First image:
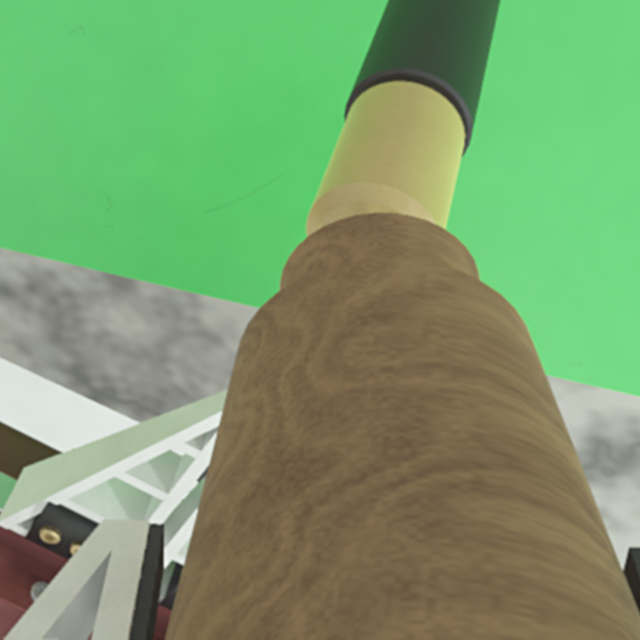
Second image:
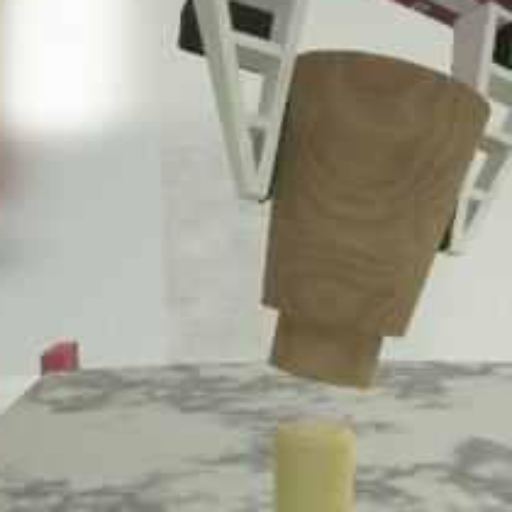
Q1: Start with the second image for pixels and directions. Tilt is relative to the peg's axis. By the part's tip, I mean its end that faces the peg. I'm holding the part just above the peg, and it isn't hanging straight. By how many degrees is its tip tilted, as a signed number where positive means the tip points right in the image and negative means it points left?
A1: -13°
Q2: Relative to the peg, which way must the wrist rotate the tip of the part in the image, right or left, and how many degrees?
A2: Right, 13 degrees
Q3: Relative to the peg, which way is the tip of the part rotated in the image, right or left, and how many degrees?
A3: Left, 13 degrees
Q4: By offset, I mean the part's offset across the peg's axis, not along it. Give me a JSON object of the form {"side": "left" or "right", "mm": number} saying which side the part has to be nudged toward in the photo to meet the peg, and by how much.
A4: {"side": "left", "mm": 1.4}
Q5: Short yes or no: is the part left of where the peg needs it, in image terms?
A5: No
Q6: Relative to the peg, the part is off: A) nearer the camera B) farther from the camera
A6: B
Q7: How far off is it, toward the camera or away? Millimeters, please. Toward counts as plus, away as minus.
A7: -4.6 mm
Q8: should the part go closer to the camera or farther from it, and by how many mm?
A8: closer to the camera, 4.6 mm
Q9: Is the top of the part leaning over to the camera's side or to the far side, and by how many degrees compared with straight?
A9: To the far side, 4 degrees.
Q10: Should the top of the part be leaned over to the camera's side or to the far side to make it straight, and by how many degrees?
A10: To the camera's side, 4 degrees.
